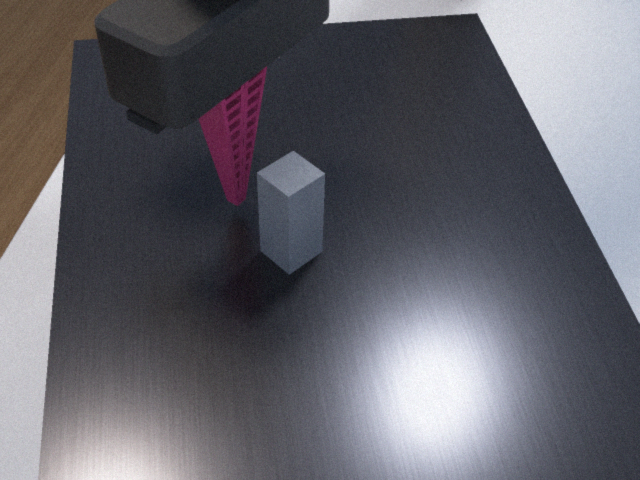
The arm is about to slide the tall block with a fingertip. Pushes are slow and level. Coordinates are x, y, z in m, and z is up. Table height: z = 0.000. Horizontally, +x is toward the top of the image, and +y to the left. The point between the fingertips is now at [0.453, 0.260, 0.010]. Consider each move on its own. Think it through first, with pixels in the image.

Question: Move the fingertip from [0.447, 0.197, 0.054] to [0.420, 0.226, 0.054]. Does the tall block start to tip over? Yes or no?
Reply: Center of mass: [291, 214]
Path: [342, 152] to [291, 184]
The push is 0.054 m up, and the edge of the base is 0.013 m past the center of mass.
Tipping takes table friction over about 0.2, and most tables have more.
Answer: Yes

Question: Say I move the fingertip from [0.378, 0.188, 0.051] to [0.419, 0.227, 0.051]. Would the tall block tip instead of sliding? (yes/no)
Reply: Center of mass: [291, 214]
Path: [363, 245] to [289, 188]
The push is 0.051 m up, and the edge of the base is 0.013 m past the center of mass.
Tipping takes table friction over about 0.3, and most tables have more.
Answer: yes

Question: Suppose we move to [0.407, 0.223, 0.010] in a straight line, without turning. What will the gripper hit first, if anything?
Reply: Path of the gripper's tip: [236, 199] to [295, 256]
Height above the table: 0.010 m to 0.010 m
After 0.025 m, a finger hits the tall block at [257, 173].
Answer: The tall block
